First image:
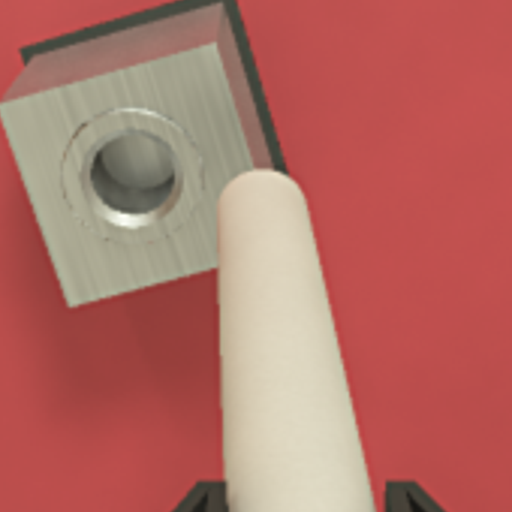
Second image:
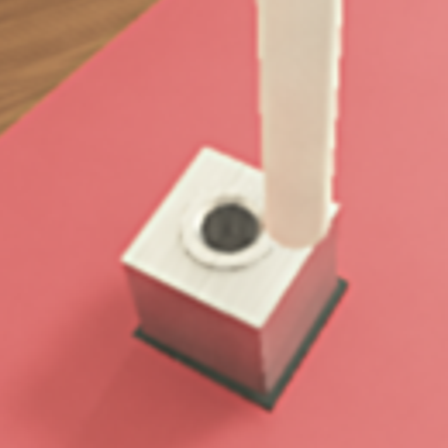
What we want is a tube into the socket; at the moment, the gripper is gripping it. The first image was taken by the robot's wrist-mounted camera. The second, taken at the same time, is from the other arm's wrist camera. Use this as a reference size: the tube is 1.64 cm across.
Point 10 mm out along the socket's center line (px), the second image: [226, 204]
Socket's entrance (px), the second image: [228, 224]
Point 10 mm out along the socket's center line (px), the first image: [126, 194]
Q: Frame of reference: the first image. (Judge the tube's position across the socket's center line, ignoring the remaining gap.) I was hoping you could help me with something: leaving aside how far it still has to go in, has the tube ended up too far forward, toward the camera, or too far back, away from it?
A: forward
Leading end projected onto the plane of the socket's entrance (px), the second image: [298, 275]
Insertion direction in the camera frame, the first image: [0.00, -0.29, 0.96]
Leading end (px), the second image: [296, 221]
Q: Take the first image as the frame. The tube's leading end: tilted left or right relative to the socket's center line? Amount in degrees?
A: 3° left
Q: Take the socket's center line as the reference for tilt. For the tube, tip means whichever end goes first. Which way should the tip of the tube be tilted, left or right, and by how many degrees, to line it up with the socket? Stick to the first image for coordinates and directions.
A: Right, 3 degrees
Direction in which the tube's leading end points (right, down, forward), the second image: [0.05, 0.56, 0.83]
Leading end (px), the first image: [261, 213]
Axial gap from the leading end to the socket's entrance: 26 mm
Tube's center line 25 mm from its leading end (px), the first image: [268, 264]
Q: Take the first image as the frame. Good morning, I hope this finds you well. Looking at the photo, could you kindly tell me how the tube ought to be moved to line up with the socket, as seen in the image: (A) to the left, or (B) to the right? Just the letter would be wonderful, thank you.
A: A
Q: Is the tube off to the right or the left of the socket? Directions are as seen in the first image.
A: It's off to the right.
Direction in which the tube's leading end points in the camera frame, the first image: [-0.05, -0.29, 0.96]
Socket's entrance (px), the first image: [131, 178]
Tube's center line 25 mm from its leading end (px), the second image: [297, 165]
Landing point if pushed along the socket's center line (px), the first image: [262, 168]
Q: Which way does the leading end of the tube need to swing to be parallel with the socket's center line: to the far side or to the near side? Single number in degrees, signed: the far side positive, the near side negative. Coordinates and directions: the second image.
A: -2
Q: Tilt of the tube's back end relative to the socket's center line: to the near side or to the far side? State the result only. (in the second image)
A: Near side
